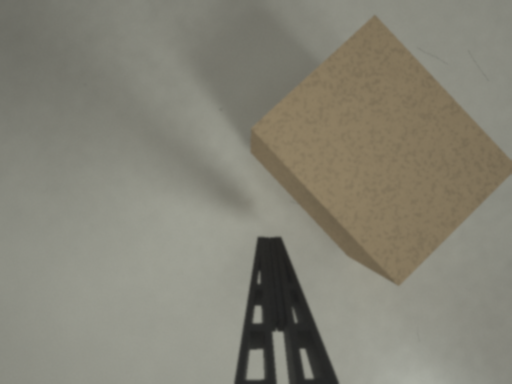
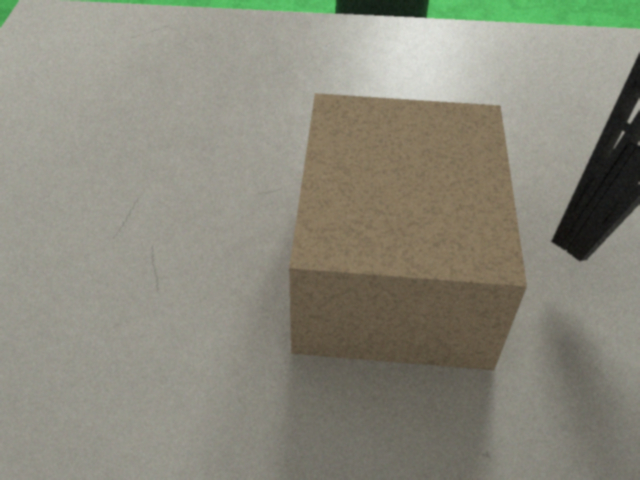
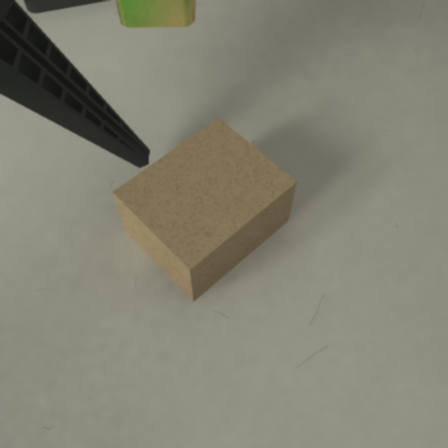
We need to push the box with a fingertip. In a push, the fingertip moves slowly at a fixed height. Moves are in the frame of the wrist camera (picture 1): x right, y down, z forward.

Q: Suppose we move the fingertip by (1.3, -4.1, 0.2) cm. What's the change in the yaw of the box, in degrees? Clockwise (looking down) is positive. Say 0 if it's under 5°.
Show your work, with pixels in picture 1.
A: The push goes from (269, 242) to (295, 158).
In picture 1, it goes mostly up.
The center of mass is at (358, 158). Projected to the push's height, it's at (351, 161).
The push's line passes left of the center of mass.
Pushing up, left of the center of mass, turns it clockwise.
Answer: 19

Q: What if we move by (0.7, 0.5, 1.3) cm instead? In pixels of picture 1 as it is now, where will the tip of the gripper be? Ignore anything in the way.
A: (279, 245)
